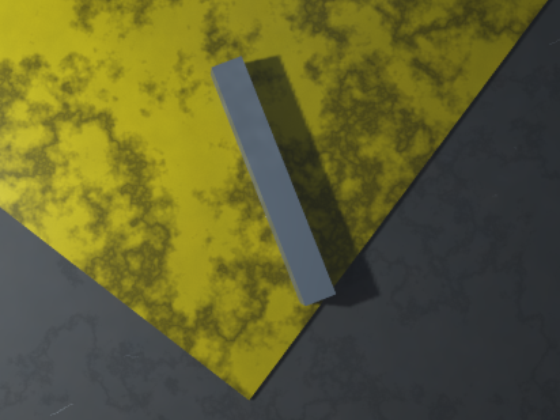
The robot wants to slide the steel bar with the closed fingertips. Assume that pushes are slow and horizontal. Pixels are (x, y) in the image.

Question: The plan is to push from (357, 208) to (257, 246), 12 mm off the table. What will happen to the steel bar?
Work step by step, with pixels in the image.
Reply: In the image, it goes mostly left.
The center of mass is at (271, 180).
The push's line passes below the center of mass.
Pushing left, below the center of mass, turns it clockwise.
Answer: It slides, and turns clockwise by about 30° (seen from above).
